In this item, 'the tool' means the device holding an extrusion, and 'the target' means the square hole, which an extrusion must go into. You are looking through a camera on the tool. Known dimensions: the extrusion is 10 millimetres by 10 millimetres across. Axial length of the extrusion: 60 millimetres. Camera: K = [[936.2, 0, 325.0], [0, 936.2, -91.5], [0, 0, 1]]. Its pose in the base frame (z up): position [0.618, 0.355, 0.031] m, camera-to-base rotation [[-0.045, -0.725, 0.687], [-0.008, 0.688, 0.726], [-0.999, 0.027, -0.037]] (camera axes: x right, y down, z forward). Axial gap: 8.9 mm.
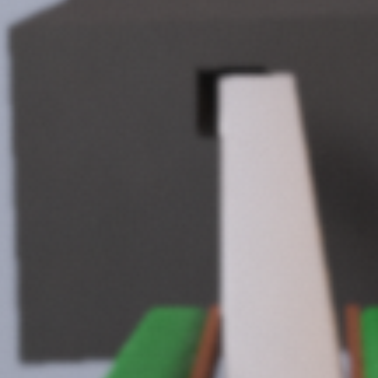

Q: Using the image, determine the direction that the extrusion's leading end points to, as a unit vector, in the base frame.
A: [0.87, 0.48, 0.07]

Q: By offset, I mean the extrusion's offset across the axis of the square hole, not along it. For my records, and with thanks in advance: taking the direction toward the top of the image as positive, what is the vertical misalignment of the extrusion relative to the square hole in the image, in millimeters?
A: +1.0 mm

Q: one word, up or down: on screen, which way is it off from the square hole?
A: up

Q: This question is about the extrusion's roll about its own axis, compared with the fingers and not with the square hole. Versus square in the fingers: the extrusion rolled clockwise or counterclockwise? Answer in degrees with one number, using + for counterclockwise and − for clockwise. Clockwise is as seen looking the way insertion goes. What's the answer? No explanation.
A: -1

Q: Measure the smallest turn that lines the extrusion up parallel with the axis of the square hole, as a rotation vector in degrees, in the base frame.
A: [-3, 3, 16]

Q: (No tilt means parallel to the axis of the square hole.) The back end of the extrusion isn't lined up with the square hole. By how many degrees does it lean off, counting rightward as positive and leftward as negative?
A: +4°

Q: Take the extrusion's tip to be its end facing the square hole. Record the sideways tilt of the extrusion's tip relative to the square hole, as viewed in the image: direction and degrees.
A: Left, 4°

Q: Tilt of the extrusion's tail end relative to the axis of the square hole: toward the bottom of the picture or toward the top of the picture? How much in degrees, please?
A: down, 16 deg
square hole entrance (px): x=231, y=102
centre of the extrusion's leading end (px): x=258, y=109
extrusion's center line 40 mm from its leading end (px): x=276, y=319
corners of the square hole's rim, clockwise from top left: x=195, y=68, x=266, y=65, x=268, y=136, x=197, y=139
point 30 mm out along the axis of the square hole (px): x=215, y=162
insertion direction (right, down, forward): [-0.04, -0.02, 1.00]
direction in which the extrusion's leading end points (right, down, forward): [-0.11, -0.30, 0.95]
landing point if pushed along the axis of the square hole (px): x=260, y=95
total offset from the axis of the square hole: 4.3 mm
